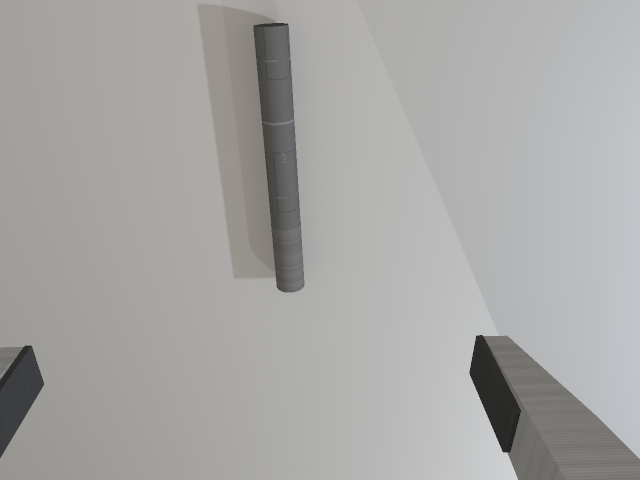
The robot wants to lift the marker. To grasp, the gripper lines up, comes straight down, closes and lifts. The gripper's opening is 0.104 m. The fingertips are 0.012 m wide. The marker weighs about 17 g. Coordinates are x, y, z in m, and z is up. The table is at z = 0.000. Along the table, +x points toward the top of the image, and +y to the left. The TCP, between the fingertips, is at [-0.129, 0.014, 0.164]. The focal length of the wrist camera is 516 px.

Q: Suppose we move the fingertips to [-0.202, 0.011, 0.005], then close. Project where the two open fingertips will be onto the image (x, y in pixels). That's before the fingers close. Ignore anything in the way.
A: [195, 272] and [375, 269]

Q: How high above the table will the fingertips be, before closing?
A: 0.005 m

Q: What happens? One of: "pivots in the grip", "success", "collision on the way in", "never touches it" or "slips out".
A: success

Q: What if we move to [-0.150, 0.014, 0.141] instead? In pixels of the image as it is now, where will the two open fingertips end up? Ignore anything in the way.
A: [90, 366] and [440, 357]

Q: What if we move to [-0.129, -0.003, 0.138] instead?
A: [140, 301] and [503, 293]
